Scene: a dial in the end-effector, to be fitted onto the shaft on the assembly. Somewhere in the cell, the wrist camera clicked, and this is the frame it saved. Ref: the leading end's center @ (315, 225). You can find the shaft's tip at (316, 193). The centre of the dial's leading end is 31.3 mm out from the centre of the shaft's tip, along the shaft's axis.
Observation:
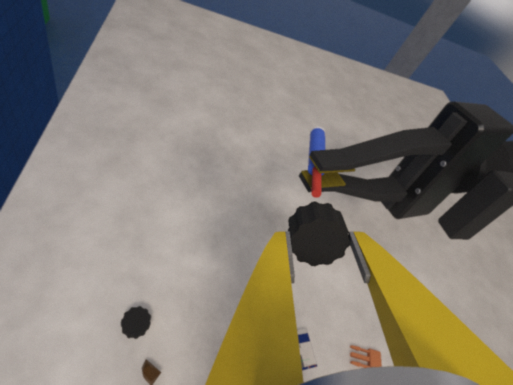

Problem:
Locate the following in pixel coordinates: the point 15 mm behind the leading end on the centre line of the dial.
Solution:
(319, 241)
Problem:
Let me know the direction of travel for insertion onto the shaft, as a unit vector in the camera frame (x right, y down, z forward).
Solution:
[0.15, -0.57, 0.81]
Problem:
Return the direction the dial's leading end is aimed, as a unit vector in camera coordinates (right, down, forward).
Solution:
[0.00, -0.50, 0.87]
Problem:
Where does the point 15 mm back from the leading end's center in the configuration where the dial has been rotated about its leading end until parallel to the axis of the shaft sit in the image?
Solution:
(314, 243)
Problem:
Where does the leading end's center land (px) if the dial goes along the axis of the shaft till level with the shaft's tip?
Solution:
(316, 193)
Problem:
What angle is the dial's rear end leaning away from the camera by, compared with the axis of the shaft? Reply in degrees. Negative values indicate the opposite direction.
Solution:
-5
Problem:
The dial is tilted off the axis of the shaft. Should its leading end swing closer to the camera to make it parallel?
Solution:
yes
